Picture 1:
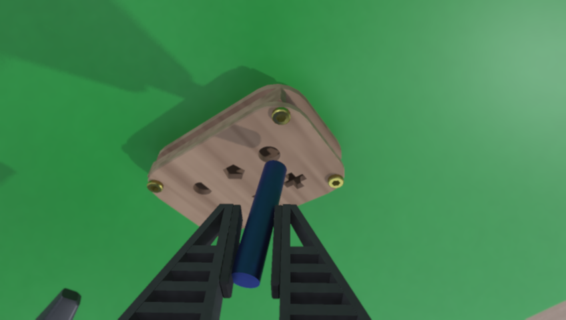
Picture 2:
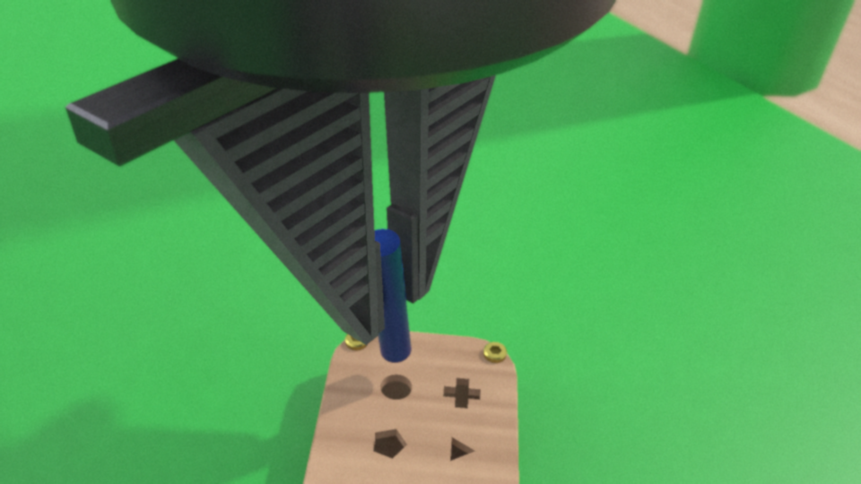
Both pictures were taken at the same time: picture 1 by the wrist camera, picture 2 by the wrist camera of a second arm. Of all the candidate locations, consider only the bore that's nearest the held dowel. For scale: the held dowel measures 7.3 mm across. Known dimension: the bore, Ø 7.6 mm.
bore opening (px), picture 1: (269, 154)
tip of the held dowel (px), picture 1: (275, 168)
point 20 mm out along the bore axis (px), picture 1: (265, 200)
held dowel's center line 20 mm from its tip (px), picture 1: (261, 220)
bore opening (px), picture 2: (396, 386)
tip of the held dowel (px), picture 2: (395, 349)
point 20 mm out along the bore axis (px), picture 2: (398, 329)
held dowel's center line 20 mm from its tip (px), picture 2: (388, 296)
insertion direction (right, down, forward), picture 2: [-0.05, 0.75, 0.65]
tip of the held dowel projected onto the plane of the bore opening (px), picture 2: (395, 375)
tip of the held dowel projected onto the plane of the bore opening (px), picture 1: (276, 149)
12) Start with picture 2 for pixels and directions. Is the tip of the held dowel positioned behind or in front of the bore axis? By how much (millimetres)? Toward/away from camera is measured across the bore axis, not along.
4 mm behind
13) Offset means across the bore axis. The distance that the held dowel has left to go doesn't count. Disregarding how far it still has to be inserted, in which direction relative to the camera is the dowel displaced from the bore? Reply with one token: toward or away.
away
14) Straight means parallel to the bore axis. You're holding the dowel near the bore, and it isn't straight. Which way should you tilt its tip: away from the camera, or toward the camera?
toward
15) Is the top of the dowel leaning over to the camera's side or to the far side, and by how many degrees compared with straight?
To the camera's side, 7 degrees.
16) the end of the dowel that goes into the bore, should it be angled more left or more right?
left
